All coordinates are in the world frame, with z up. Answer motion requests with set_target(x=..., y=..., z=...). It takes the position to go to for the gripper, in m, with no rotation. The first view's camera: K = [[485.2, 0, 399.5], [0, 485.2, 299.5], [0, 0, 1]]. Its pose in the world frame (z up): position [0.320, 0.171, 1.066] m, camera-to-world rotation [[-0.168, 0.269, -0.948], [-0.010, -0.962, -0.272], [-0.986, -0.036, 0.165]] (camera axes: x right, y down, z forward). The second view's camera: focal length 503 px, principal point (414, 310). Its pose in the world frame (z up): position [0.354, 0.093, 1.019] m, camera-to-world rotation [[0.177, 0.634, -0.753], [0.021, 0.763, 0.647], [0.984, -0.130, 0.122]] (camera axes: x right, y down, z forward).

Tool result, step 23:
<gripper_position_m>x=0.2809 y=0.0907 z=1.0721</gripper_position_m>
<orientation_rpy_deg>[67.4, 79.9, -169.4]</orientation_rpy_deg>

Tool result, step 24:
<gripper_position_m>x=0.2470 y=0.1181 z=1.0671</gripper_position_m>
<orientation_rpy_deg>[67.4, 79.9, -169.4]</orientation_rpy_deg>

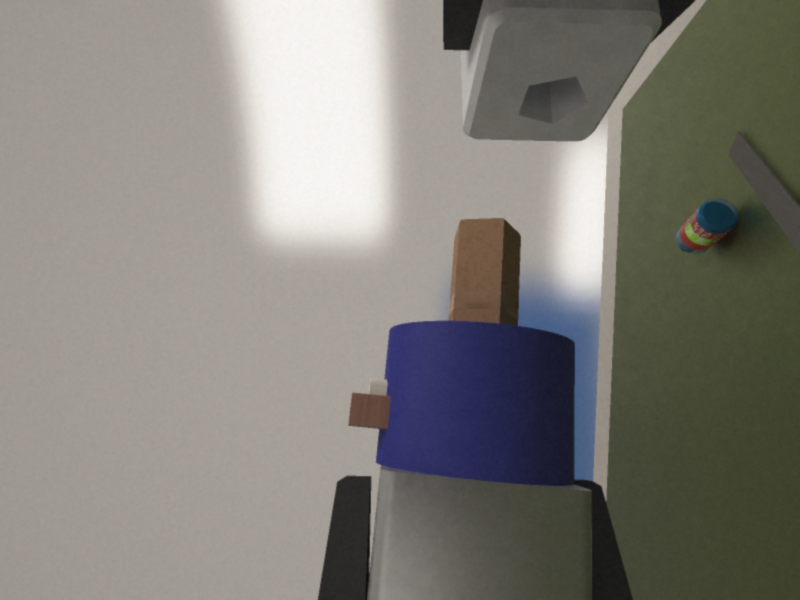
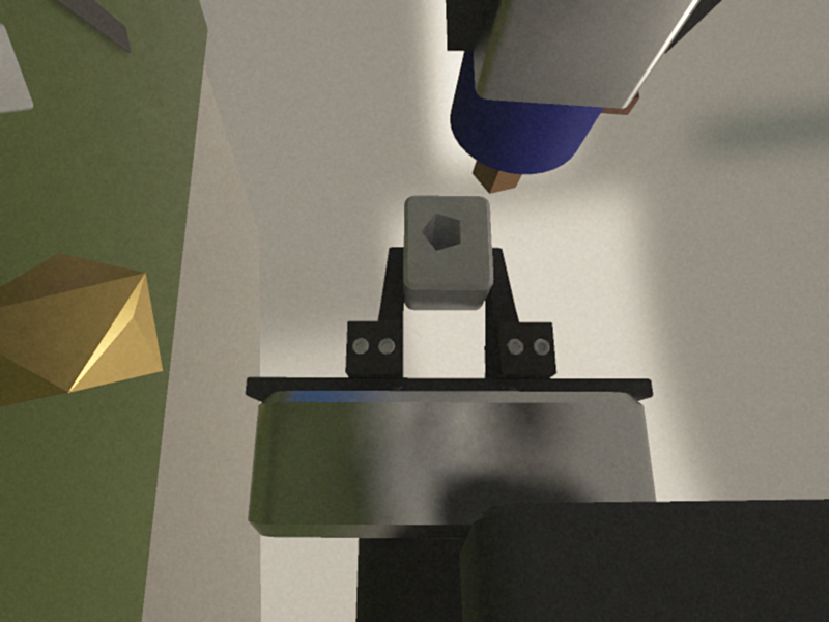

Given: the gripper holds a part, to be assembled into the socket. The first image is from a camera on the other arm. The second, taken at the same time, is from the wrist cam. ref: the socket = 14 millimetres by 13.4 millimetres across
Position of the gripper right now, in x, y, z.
x=0.2470 y=0.1181 z=1.0671
